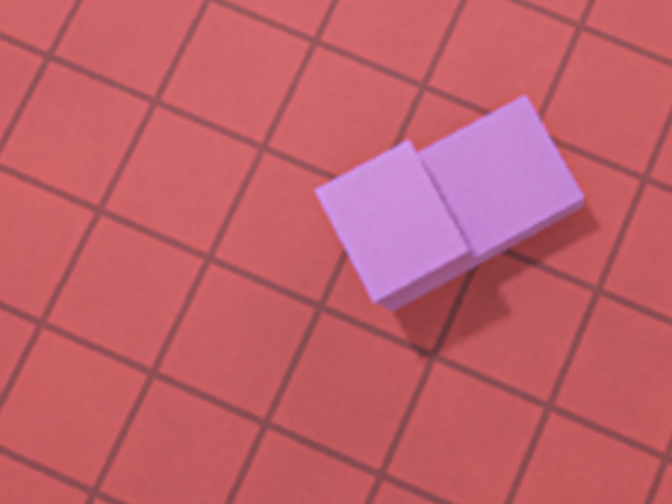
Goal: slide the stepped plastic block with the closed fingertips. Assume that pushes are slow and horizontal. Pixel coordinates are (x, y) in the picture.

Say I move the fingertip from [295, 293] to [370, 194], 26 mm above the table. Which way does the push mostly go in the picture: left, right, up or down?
up

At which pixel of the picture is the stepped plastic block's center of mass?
[439, 210]

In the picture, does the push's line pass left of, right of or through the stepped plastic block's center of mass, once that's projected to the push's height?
Left of it

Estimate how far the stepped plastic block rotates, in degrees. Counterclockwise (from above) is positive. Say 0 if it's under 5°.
-13
